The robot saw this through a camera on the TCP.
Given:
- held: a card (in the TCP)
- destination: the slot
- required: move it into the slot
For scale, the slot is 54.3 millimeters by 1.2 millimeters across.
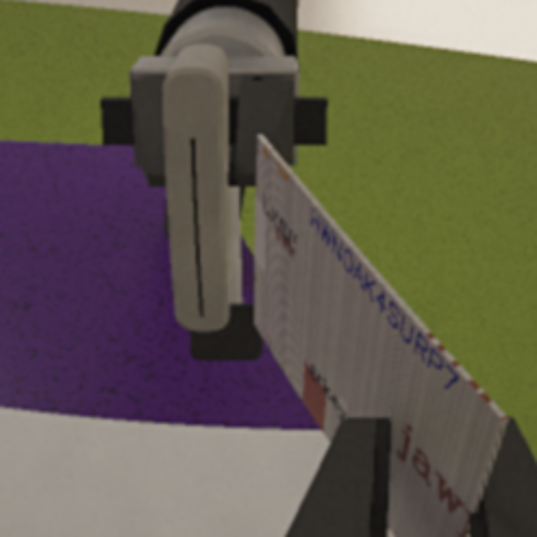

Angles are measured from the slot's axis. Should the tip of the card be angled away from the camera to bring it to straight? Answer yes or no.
yes
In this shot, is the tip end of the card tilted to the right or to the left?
It's tilted to the left.
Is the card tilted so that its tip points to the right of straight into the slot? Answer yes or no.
no
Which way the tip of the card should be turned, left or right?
It should be turned to the right.
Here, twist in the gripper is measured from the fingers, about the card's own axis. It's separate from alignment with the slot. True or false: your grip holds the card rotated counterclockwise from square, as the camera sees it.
False
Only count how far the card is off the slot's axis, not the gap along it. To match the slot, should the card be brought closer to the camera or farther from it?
Farther
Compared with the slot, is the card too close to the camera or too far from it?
Too close
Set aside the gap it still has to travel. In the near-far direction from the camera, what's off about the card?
It's too near the camera.
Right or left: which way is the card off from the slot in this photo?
It's off to the right.
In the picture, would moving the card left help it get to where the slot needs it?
Yes
